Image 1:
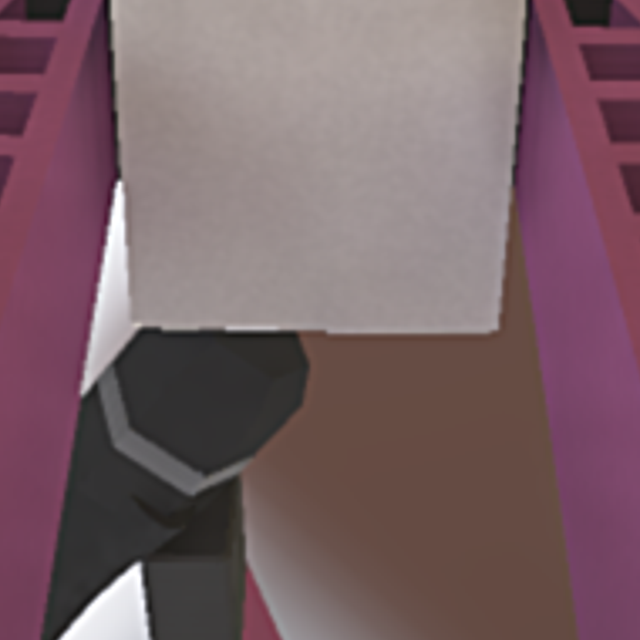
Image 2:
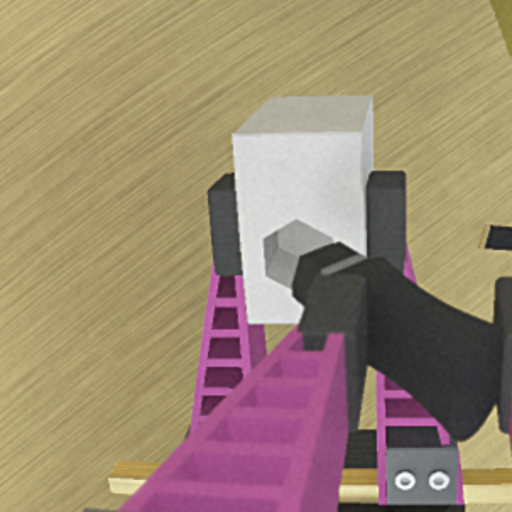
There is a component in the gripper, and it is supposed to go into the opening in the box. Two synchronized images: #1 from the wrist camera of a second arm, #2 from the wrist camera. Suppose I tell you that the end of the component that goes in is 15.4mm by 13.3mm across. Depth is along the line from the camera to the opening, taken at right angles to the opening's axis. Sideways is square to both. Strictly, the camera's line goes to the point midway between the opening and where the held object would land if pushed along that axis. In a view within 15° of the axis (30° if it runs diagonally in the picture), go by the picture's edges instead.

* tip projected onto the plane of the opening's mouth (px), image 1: (253, 197)
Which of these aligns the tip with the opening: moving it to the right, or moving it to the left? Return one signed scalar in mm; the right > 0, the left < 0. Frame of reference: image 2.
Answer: -4.6
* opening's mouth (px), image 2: (298, 257)
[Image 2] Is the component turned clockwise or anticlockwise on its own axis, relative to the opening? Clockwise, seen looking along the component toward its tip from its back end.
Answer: clockwise
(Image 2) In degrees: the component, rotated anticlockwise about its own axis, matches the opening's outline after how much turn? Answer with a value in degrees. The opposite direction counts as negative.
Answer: 21
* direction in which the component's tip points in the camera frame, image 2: [-0.56, -0.35, 0.75]
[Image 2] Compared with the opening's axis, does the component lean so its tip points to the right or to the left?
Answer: left
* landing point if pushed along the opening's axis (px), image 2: (325, 248)
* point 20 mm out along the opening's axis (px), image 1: (321, 403)
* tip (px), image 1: (255, 328)
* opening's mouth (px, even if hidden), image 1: (324, 212)
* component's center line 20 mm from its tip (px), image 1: (132, 466)
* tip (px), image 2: (318, 273)
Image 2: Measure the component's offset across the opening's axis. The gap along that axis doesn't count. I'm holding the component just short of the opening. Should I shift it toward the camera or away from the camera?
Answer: I should shift it away from the camera.
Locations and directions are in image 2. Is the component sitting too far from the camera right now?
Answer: No
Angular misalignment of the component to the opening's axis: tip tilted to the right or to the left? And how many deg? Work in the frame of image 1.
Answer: 34 degrees right
